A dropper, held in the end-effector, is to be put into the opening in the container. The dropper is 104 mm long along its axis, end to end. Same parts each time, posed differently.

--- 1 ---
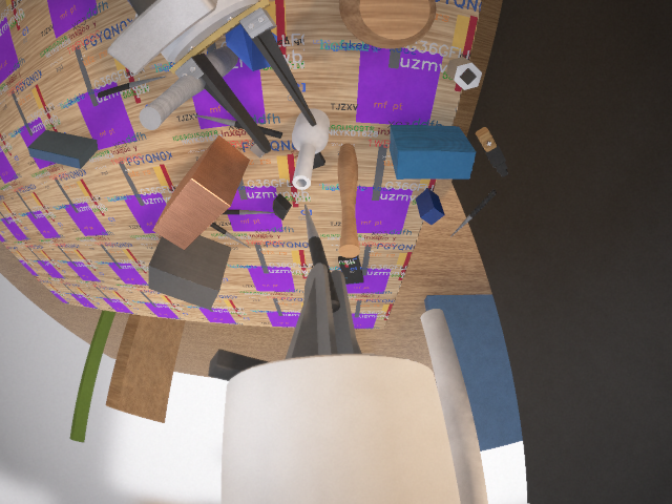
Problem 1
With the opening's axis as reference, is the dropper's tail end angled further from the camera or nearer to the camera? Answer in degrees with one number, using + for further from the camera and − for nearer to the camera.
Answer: -19
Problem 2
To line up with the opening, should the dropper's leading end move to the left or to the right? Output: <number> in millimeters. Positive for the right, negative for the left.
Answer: -5.4
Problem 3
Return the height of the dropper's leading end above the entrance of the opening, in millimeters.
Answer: 23.4

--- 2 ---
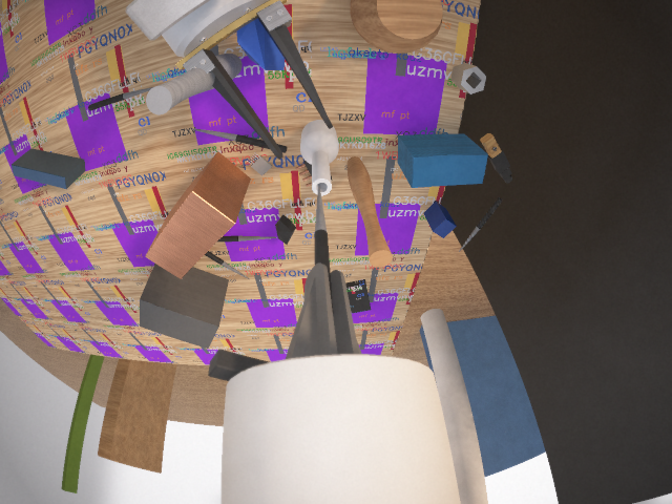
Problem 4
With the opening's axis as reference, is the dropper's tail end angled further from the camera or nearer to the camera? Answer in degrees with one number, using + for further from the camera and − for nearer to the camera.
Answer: 2
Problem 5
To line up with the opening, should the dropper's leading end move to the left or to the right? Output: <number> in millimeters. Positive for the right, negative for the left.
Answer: 1.8
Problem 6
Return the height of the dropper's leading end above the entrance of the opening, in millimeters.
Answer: 1.3

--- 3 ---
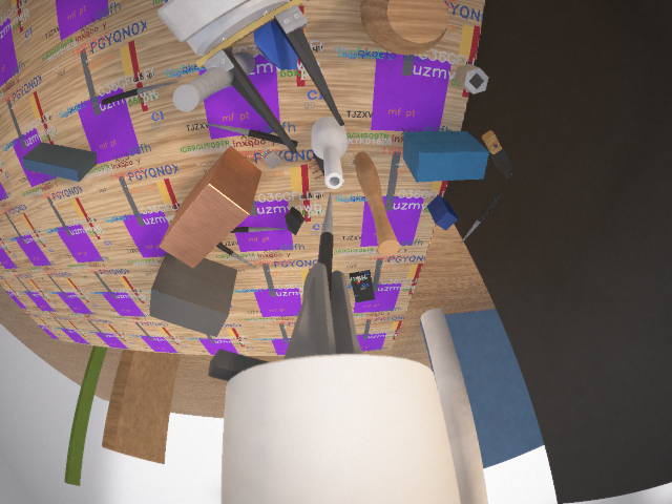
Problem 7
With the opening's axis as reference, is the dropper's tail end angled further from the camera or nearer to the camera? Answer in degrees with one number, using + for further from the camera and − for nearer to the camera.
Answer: -4
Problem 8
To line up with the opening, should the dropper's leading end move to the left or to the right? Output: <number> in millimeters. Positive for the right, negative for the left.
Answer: 3.5
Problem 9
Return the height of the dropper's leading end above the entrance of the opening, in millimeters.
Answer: 16.3

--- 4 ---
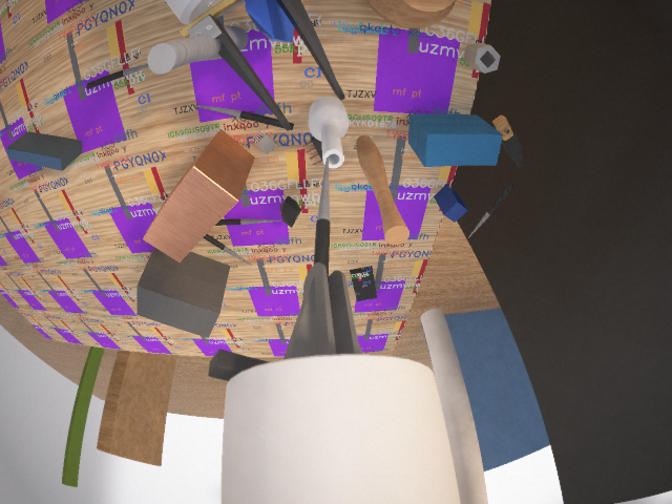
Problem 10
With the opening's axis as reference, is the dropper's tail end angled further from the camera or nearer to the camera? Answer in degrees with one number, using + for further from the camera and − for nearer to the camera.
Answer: 17
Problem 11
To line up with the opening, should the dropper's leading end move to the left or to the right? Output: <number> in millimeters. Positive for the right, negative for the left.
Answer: 3.9
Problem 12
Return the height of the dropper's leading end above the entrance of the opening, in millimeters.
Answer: 3.6

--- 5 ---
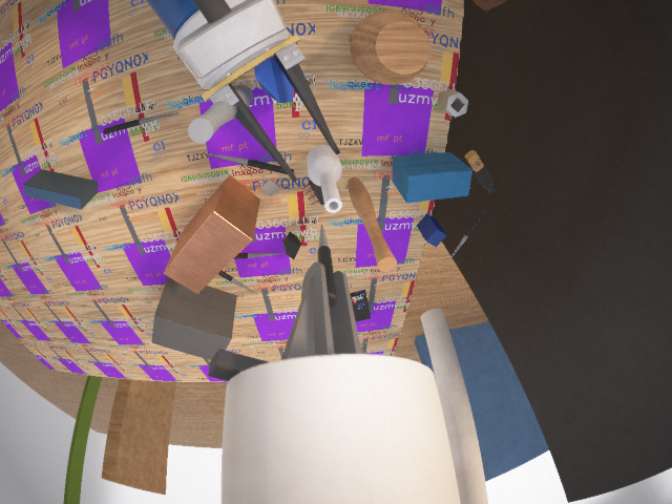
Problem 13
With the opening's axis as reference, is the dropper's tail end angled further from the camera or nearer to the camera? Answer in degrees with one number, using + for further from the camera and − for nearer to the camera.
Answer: -17
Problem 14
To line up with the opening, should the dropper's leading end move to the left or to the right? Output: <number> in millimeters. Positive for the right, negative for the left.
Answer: 11.9
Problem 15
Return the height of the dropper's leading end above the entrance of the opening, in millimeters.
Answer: 25.2

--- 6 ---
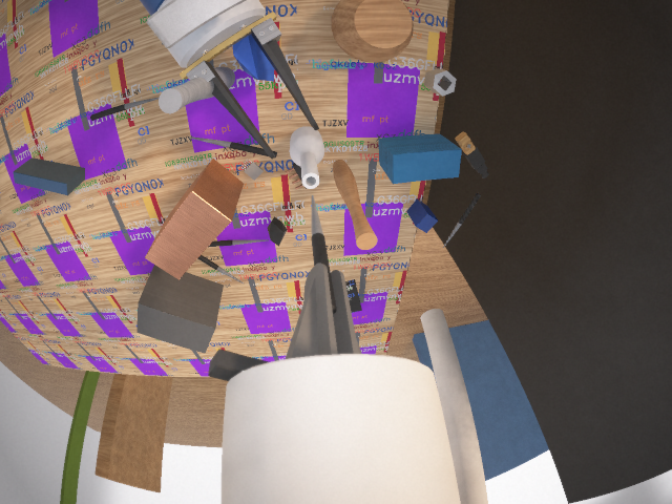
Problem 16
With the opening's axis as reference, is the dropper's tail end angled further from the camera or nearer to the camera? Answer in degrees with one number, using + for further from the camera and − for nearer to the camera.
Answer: 0
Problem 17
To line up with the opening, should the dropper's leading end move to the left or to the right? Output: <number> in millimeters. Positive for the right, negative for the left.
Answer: 0.2
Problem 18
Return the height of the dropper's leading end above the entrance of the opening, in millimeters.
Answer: 25.5

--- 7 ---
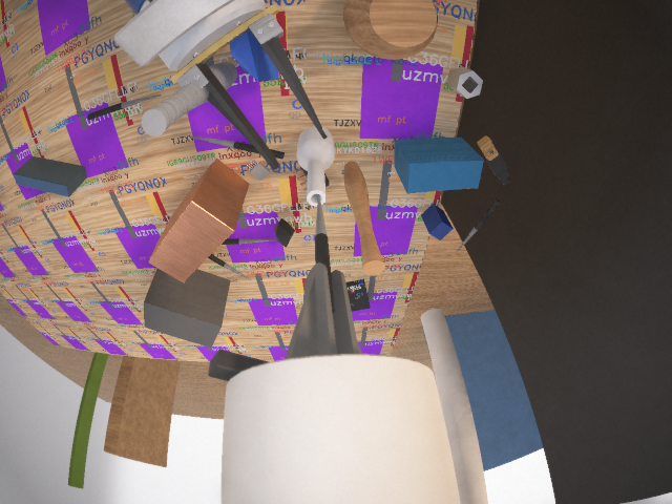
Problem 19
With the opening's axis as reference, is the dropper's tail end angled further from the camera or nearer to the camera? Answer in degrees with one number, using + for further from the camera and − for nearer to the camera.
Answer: -5
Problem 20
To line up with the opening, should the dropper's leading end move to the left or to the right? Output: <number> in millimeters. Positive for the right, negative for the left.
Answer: -1.9
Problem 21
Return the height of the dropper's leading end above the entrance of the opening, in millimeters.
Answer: 1.4

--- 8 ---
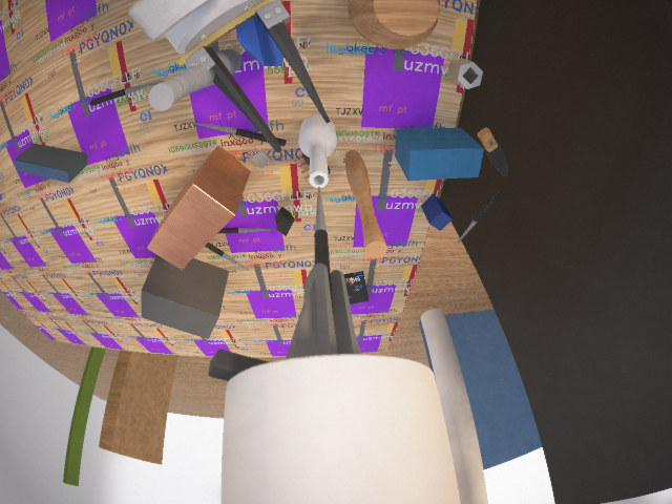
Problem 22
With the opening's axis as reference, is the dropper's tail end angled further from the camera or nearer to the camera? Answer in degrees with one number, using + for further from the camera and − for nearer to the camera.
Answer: 0
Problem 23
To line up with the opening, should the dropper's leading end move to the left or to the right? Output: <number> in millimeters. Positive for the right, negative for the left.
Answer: 0.0
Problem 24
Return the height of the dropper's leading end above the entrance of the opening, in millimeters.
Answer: 9.7
